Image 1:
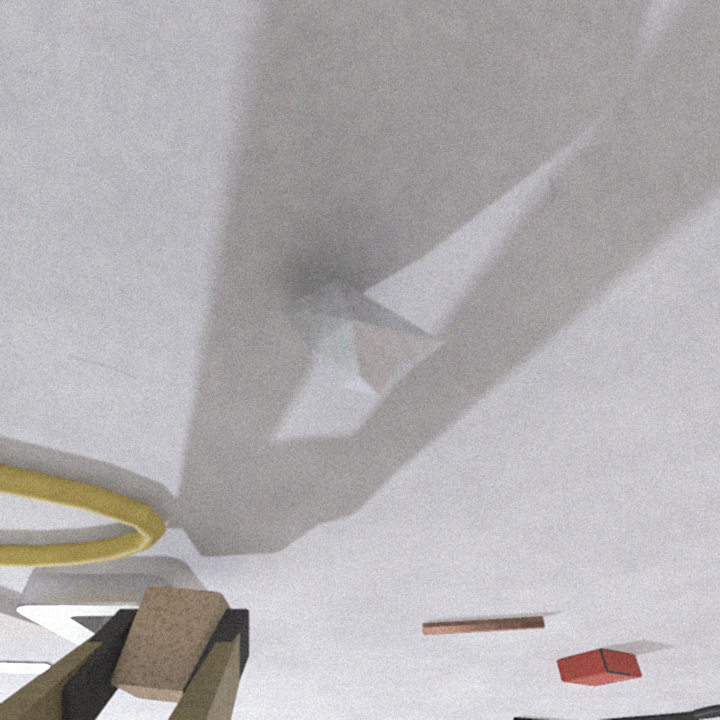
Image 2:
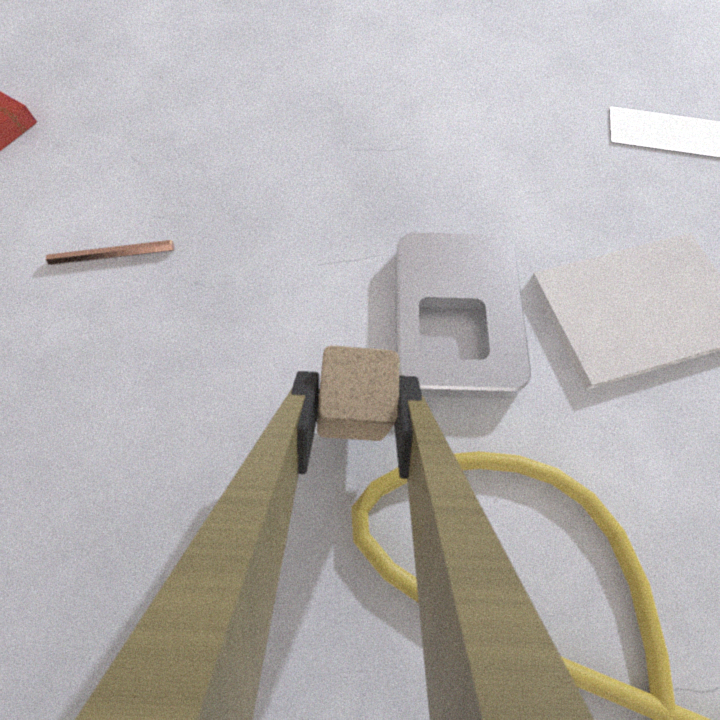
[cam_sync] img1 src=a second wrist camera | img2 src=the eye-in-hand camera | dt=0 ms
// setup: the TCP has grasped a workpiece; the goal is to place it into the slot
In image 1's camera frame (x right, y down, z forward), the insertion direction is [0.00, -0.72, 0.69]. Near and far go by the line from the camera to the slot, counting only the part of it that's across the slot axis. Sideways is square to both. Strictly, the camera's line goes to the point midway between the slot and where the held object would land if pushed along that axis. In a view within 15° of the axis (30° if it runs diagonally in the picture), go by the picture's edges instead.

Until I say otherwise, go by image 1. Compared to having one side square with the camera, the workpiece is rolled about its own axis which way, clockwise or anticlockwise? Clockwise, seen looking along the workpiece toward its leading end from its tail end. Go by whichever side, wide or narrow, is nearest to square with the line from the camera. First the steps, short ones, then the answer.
Across its leading end, its midline runs from (158, 597) to (228, 604)
Square to the camera, that would run from (157, 593) to (229, 608)
So it's rolled about 20° anticlockwise
Answer: Anticlockwise
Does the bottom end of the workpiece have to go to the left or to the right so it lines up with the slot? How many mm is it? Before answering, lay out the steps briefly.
Leading end at (193, 600), slot at (117, 625)
Gap along the axis ≈ 1.1 mm
Pushed straight in, it lands at (194, 596)
Its miss has a component of 66.9 px to the right
Scale that way ≈ 3.72 px/mm
Offset = 66.9 / 3.72 = 18.0 mm
Answer: Left, 18.0 mm
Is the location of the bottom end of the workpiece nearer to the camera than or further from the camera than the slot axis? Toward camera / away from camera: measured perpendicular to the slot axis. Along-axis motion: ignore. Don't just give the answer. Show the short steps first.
Image 1: leading end at (193, 600), slot at (117, 625)
Image 2: leading end at (352, 406), slot at (453, 327)
Let g be the gap along the axis, d the offset away from image 1's camera, and s the offset to the right in image 1
s ≈ 18.0 mm
In image 1 it looks -7.3 mm out along the axis: 0.98 g + 0.22 d - 0.01 s = -7.3
In image 2 it looks -32.1 mm out along the axis: 0.49 g + 0.87 d - 0.02 s = -32.1
Solving: g = 1.1 mm, d = -37.1 mm
Answer: Nearer
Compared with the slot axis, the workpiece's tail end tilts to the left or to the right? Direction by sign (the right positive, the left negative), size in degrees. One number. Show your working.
Leading end at (193, 600)
20 mm back along its center line: (164, 693)
If it were straight, that would be at (172, 694)
The difference has a component of 8.0 px to the left
At about 4.51 px/mm, that's 8.0 / 4.51 = 1.8 mm
Its tail end leans asin(1.8 / 20) = 5° that way, so its leading end points to the right
Answer: -5
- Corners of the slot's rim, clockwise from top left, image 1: (65, 615), (140, 615), (164, 635), (97, 635)
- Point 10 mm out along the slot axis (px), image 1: (105, 664)
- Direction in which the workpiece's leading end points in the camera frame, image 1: [0.09, -0.71, 0.69]
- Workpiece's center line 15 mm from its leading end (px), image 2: (358, 389)
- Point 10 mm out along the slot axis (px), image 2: (460, 312)
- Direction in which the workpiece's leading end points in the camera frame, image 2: [-0.11, 0.37, 0.92]
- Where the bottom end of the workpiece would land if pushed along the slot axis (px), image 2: (352, 407)
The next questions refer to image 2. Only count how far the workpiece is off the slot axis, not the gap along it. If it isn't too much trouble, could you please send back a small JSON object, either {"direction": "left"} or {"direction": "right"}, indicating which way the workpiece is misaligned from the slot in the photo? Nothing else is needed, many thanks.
{"direction": "left"}
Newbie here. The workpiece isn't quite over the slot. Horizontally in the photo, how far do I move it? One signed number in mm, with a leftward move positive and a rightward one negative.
-22.6 mm
